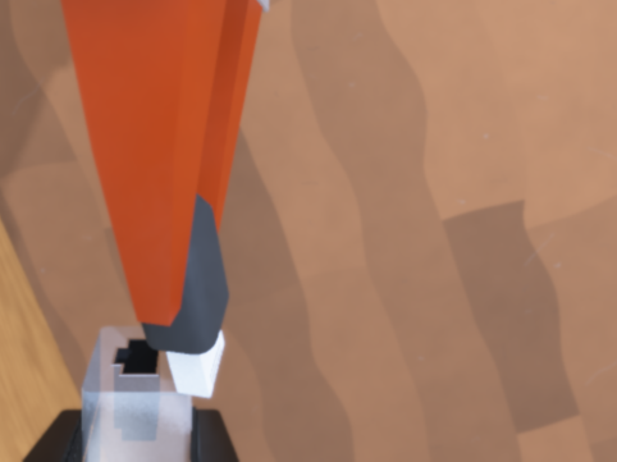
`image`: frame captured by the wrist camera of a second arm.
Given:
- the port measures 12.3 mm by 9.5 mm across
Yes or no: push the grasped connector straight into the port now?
No. Tilt the grasped connector's tail end 11° right and 20° farther from the camera, pivoting on its tip. Twist it 18° counterclockwise, as seen from its tail end. Move the grasped connector 12.7 mm left and 10.3 mm farther from the camera. Then guide it straight in.
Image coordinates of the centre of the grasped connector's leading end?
x=201, y=367
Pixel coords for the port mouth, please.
x=142, y=356
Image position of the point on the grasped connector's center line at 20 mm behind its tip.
x=184, y=297
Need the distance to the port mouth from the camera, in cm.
13.0 cm
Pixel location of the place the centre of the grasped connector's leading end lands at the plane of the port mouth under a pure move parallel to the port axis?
x=201, y=386
